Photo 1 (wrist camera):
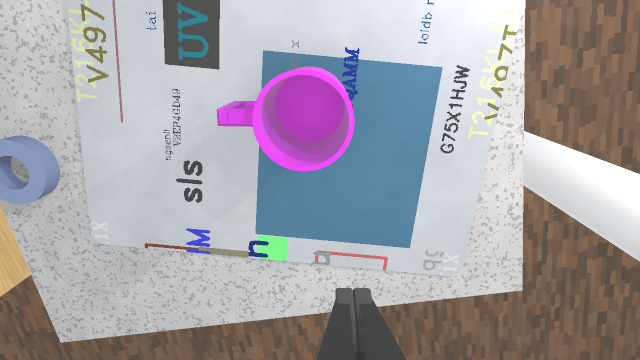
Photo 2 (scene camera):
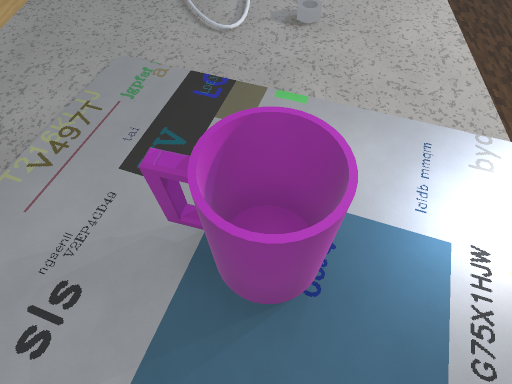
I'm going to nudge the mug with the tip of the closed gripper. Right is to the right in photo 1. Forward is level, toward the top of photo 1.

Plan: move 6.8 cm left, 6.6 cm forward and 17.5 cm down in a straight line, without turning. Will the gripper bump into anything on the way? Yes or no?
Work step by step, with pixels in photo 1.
Path of the gripper's tip: (352, 296) to (261, 103)
Height above the table: 19.4 cm to 1.8 cm
After 12.0 cm, a finger hits the mug at (274, 155).
Answer: Yes
